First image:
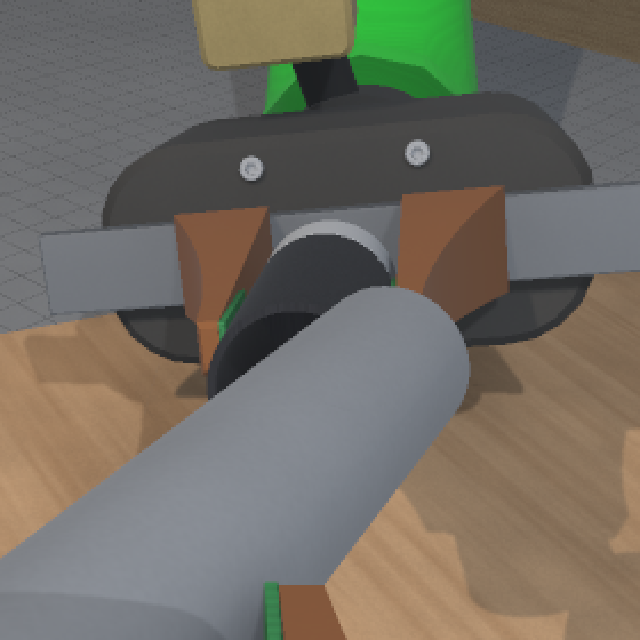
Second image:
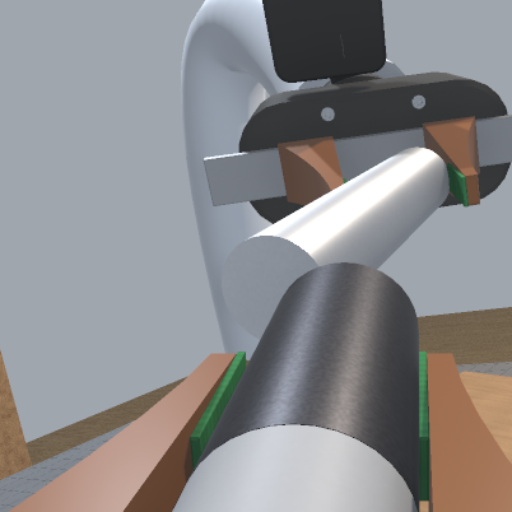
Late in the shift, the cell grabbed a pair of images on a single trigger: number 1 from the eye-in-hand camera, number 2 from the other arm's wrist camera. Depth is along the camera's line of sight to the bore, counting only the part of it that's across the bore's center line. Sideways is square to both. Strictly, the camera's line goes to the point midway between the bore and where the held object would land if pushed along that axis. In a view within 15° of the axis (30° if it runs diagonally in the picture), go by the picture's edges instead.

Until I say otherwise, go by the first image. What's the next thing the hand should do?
Tilt the gripped rod's tail end 14° right and 4° closer to the camera, pivoting on its tip. Move the gripped rod 11.6 mm left and 8.5 mm farther from the camera. Then slide it straight in.
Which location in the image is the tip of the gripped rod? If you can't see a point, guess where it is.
(389, 364)
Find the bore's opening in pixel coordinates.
(295, 389)
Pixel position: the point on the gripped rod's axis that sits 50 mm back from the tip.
(239, 514)
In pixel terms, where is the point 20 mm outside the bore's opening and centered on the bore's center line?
(278, 438)
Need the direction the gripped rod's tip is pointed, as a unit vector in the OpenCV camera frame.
[0.41, -0.32, 0.86]
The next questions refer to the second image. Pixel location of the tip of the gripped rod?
(273, 291)
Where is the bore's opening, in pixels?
(346, 330)
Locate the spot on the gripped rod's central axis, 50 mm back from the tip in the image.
(364, 221)
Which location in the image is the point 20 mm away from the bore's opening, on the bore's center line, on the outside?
(356, 290)
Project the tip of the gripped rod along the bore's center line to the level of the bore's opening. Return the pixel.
(266, 305)
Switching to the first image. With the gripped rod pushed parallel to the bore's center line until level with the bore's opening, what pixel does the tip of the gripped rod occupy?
(391, 350)
